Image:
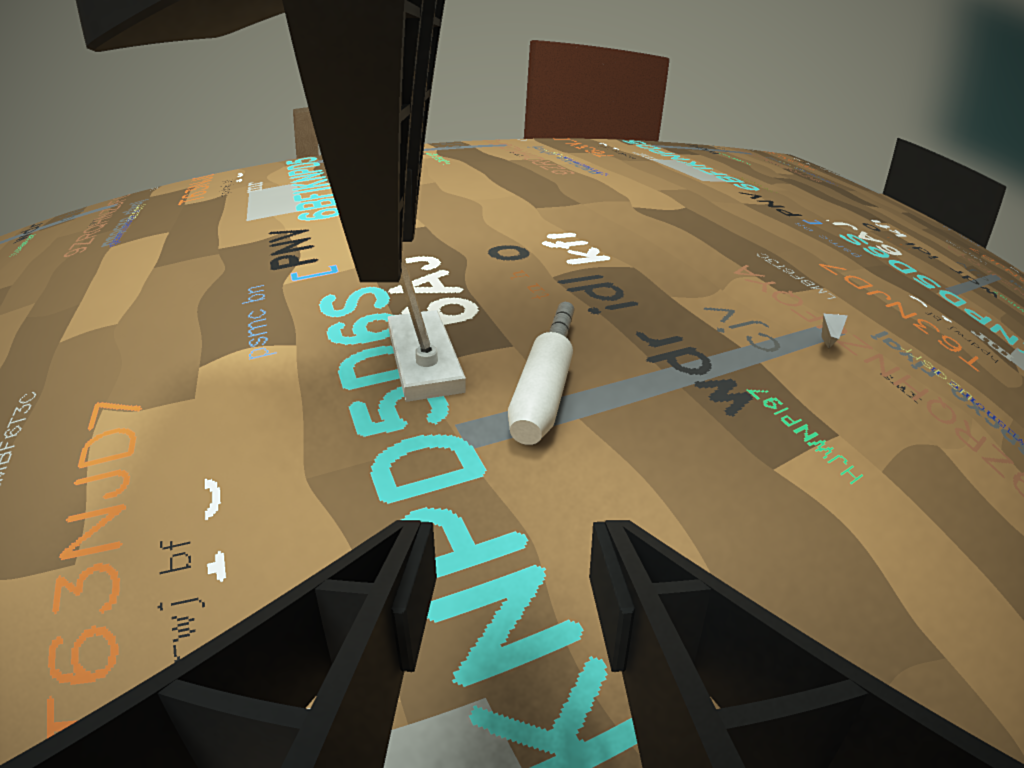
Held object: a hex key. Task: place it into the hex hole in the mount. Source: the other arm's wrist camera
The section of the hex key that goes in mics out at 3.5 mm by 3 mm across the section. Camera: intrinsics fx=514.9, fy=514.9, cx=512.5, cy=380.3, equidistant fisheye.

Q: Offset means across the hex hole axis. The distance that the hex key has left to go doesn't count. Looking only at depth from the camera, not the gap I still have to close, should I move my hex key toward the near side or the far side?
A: Toward the near side.
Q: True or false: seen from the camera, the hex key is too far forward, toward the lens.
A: False
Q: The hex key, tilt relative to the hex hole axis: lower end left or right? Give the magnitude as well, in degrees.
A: right, 12°
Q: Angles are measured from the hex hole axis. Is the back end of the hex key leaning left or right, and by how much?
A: Left, 12°
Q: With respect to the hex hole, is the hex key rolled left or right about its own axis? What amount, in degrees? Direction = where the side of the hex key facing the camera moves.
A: Hard to tell from this view: somewhere between 23° left and 15° right. I'd look again from closer, or from another side.
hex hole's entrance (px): [426, 349]
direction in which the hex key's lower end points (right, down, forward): [0.15, 0.76, 0.63]
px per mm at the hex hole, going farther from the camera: 1.8
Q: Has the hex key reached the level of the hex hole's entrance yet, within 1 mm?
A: yes
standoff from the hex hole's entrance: 0.4 mm
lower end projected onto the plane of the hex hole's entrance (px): [425, 347]
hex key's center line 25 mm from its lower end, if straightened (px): [422, 273]
